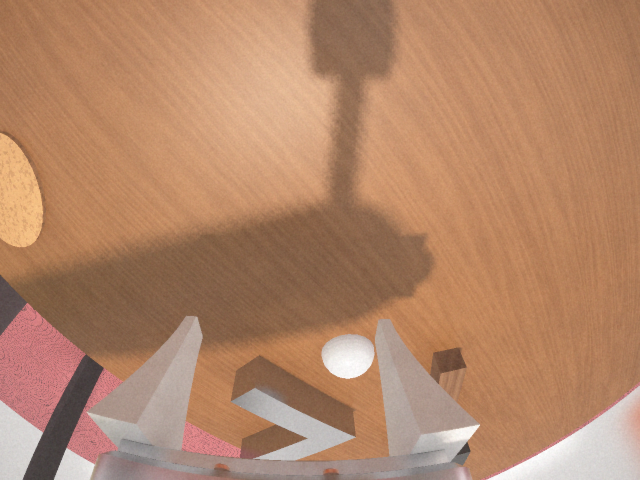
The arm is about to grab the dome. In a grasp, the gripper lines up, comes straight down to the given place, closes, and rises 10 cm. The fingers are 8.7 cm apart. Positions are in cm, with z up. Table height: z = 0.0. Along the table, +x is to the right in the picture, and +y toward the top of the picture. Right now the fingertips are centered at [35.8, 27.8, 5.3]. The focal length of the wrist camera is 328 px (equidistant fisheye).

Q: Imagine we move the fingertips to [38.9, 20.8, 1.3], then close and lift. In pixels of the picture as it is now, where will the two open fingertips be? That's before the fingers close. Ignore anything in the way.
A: [278, 358] and [399, 355]

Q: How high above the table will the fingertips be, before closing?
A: 1.3 cm

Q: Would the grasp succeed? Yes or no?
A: No

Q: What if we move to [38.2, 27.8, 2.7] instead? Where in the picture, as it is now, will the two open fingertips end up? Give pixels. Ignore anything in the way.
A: [253, 294] and [411, 294]

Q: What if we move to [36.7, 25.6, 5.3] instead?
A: [225, 356] and [388, 357]
